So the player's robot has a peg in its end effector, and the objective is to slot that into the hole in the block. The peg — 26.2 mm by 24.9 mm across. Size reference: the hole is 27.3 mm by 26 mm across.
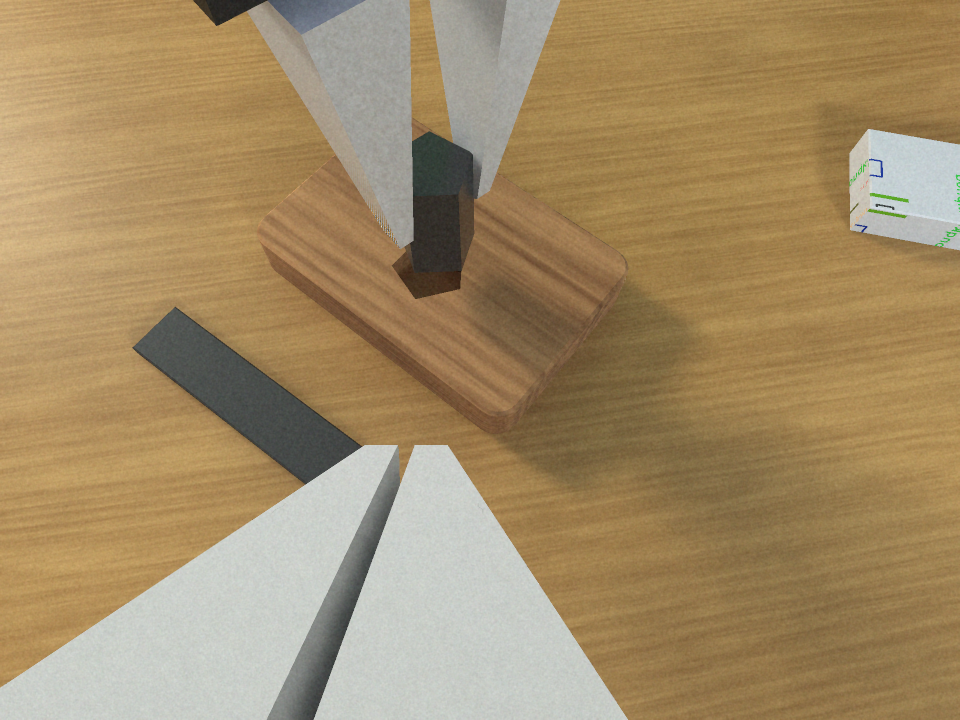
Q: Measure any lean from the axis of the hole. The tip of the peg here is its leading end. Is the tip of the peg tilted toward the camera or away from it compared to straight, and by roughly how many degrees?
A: Toward the camera, 2°
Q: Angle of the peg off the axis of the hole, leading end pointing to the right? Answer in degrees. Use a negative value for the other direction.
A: +1
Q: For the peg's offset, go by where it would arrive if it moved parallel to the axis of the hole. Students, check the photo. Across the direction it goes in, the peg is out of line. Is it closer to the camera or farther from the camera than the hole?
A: Closer
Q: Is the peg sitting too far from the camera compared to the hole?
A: No
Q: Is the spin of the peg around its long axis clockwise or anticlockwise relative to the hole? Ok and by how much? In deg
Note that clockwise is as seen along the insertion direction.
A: Clockwise, 13 deg
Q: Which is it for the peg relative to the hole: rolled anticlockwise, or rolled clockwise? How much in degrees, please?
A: Clockwise, 13 deg
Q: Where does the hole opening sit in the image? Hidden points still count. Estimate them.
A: (430, 267)
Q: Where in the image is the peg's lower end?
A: (437, 245)
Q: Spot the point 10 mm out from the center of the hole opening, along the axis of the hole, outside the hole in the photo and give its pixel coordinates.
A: (429, 252)
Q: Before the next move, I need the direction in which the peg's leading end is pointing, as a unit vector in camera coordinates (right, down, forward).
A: [0.01, 0.43, 0.90]
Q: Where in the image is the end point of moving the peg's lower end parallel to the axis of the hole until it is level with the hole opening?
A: (438, 268)
